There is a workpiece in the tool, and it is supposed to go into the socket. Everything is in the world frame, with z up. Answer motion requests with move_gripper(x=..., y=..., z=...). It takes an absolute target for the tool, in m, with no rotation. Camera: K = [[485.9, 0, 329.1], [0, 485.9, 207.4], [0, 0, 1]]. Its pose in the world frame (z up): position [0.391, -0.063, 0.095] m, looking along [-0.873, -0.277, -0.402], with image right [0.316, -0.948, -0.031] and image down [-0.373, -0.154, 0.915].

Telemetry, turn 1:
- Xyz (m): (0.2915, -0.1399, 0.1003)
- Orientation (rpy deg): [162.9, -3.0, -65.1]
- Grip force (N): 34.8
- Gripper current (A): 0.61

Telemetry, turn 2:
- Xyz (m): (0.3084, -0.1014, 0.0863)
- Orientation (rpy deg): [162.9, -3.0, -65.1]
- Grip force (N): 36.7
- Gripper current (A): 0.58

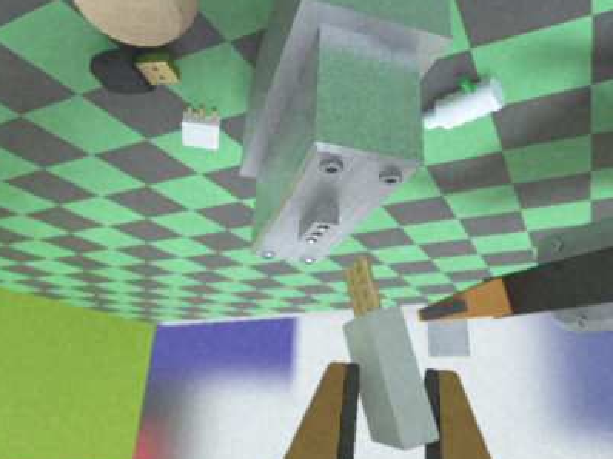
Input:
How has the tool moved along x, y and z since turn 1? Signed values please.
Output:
(0.0169, 0.0385, -0.0140)
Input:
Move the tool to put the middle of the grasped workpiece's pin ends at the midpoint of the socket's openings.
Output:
move_gripper(x=0.2737, y=-0.1042, z=0.0681)
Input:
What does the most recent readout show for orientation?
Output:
[162.9, -3.0, -65.1]
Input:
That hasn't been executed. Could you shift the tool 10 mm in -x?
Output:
move_gripper(x=0.2984, y=-0.1014, z=0.0863)
